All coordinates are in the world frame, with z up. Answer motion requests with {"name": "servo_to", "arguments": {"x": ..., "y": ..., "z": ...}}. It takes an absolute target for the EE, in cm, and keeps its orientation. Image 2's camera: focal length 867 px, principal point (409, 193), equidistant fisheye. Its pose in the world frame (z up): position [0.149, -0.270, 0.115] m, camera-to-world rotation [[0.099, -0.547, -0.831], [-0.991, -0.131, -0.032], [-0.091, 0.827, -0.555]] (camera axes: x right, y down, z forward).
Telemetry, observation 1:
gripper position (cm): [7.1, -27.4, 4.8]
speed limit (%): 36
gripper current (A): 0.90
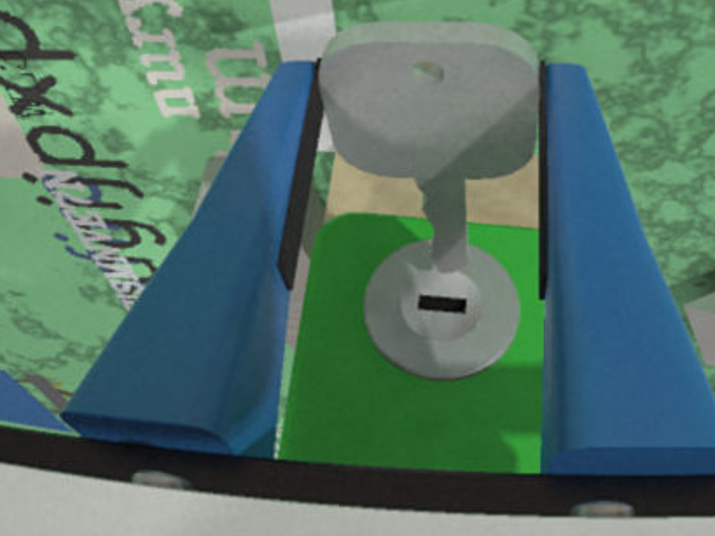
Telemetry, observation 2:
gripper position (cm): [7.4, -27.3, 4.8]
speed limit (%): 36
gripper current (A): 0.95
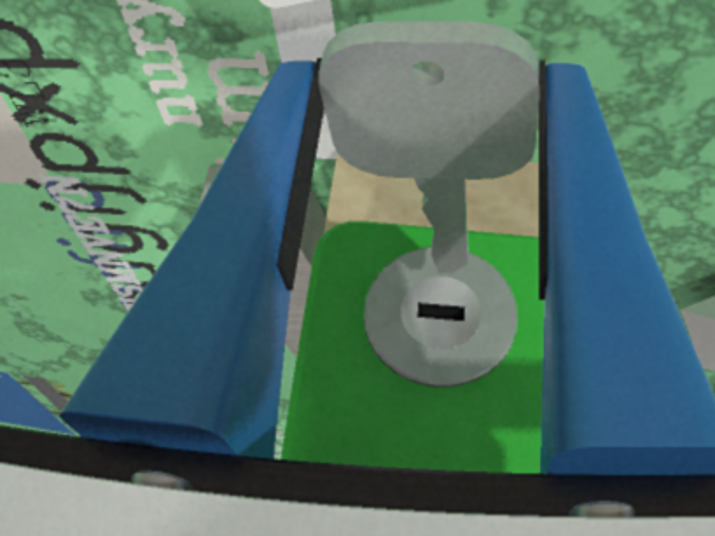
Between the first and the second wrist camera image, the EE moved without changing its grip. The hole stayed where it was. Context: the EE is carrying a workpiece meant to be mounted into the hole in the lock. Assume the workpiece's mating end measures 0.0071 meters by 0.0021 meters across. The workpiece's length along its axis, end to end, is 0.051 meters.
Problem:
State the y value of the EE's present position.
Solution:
-27.3
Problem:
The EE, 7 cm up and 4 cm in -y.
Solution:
{"name": "servo_to", "arguments": {"x": 7.4, "y": -31.3, "z": 11.8}}
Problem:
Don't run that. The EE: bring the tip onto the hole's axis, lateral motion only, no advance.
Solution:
{"name": "servo_to", "arguments": {"x": 7.4, "y": -27.3, "z": 5.2}}
